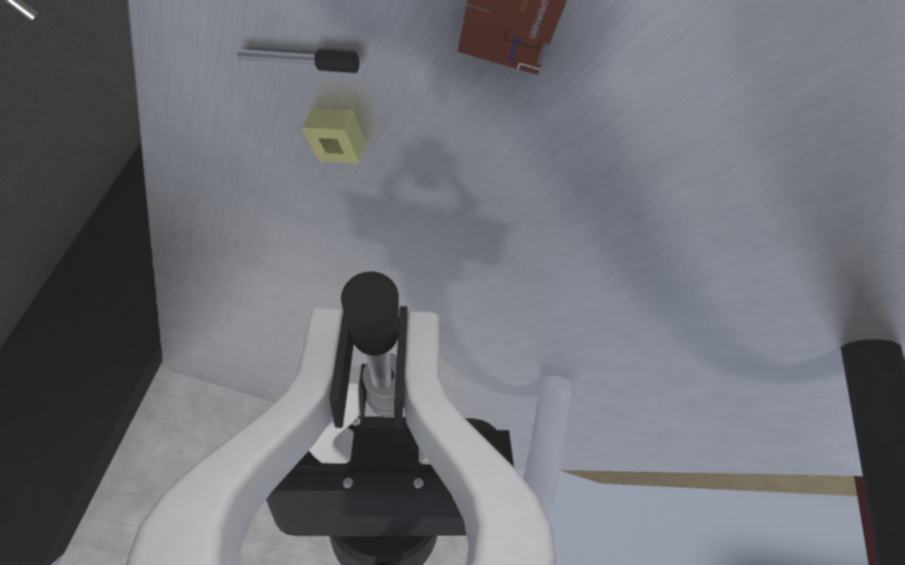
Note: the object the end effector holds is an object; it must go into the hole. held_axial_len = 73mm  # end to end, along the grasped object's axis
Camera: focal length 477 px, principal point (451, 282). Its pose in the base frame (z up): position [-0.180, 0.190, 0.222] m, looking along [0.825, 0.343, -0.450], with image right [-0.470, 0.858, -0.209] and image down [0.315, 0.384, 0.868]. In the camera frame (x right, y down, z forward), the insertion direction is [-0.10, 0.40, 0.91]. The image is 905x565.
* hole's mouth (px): (385, 374)
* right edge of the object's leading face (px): (391, 379)
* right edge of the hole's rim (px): (394, 374)
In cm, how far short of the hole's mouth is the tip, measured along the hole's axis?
Unclear from nearly end-on: probably 3.30 to 5.30 cm. A side view would settle it.
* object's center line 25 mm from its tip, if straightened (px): (379, 360)
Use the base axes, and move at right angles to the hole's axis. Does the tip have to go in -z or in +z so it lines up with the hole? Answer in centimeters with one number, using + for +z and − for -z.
-1.00
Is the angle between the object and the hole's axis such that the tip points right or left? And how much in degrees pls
0.0°
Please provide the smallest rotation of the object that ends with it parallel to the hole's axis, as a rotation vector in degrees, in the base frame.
[0, 0, 0]
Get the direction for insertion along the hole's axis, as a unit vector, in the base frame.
[0.93, 0.38, -0.05]
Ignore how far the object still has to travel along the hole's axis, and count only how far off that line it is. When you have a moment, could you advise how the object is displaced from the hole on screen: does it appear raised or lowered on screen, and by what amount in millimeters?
Lowered, 10.3 mm
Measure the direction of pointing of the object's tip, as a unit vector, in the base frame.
[0.93, 0.38, -0.05]
